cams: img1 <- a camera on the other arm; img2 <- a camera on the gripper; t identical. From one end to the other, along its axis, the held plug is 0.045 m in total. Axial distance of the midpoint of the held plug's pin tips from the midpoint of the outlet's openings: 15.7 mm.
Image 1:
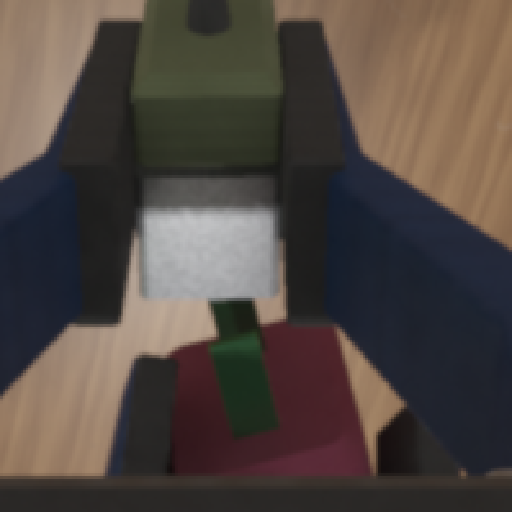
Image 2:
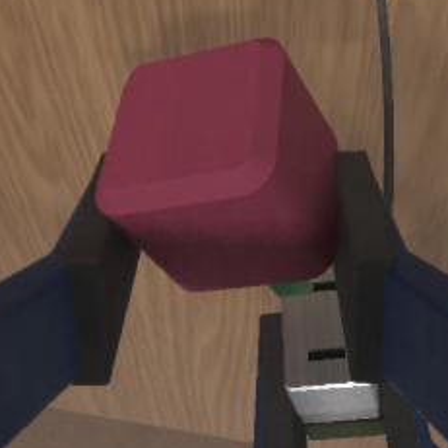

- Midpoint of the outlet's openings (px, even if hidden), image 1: (210, 227)
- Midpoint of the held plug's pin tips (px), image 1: (227, 301)
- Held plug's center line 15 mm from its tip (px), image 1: (249, 387)
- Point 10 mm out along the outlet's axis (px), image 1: (211, 292)
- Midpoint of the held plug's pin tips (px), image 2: (298, 257)
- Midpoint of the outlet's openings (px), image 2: (324, 319)
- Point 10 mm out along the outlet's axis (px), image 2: (316, 294)
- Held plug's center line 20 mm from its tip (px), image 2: (253, 200)
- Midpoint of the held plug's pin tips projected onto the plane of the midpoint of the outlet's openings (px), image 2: (311, 297)
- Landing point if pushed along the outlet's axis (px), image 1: (227, 203)
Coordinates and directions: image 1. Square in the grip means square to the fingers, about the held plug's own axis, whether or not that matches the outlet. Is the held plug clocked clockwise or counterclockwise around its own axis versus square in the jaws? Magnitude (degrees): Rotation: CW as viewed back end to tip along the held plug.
6 degrees clockwise
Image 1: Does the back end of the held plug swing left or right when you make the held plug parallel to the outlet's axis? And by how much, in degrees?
12 degrees left
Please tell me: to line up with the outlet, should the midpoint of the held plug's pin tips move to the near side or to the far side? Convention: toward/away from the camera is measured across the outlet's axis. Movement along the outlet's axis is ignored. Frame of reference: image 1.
Near side
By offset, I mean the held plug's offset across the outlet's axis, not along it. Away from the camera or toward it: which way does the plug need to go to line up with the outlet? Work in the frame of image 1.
toward
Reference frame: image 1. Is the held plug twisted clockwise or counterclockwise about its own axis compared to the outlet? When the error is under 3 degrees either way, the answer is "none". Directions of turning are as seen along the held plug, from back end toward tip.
Clockwise
